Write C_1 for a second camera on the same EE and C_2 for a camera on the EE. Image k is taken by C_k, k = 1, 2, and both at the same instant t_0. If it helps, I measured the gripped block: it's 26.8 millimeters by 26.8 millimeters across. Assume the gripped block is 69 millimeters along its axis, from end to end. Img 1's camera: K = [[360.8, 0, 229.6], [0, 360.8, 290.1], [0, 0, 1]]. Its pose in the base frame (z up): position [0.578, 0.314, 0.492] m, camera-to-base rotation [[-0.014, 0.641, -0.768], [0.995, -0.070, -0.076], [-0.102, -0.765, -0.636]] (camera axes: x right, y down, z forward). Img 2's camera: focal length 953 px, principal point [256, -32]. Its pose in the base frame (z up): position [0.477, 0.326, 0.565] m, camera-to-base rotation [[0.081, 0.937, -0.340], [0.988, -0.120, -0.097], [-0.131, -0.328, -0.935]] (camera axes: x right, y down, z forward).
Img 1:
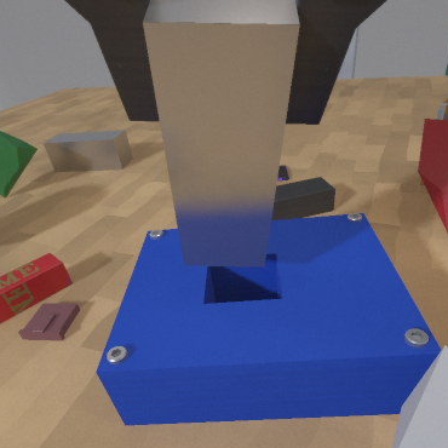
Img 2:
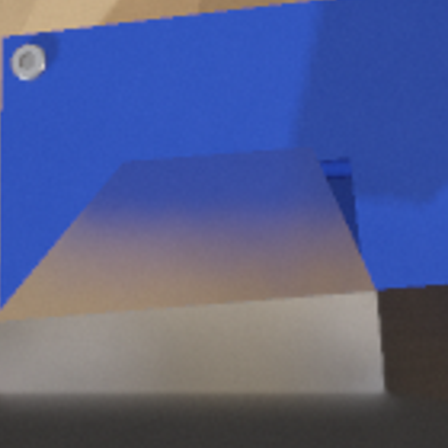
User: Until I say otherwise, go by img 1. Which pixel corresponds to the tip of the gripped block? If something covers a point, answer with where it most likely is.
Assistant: [225, 235]
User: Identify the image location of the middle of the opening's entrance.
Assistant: [242, 276]
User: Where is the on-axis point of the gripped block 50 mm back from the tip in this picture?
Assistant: [224, 94]
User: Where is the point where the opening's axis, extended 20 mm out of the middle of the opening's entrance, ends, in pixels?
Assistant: [237, 231]
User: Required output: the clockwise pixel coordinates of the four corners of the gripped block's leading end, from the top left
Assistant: [190, 207], [262, 209], [264, 267], [183, 265]
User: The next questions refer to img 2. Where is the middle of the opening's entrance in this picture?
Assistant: [272, 255]
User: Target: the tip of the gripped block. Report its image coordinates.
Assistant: [225, 249]
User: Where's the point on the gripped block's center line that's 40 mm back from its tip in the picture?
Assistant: [214, 350]
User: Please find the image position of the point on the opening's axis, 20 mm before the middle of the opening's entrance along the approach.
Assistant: [255, 249]
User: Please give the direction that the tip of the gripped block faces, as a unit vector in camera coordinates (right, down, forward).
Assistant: [-0.01, 0.04, 1.00]
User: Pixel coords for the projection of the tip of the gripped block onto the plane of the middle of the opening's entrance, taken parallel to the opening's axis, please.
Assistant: [243, 255]
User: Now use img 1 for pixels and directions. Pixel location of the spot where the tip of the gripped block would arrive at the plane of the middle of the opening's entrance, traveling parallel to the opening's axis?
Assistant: [230, 277]
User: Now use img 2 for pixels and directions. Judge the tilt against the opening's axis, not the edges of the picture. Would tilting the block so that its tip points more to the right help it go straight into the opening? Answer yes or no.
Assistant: yes
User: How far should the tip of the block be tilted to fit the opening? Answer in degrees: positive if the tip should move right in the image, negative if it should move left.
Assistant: +7.6°
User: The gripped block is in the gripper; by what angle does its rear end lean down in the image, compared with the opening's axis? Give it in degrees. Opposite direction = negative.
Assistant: 16.9
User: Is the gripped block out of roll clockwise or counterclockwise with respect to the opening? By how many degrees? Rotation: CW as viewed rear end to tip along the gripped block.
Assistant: clockwise, 1.3°
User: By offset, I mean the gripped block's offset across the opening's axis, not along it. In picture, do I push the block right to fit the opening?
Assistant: Yes
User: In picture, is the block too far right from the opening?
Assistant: No
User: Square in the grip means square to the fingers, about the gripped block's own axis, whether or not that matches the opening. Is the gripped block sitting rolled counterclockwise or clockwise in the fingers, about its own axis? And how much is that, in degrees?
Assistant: 0.0°
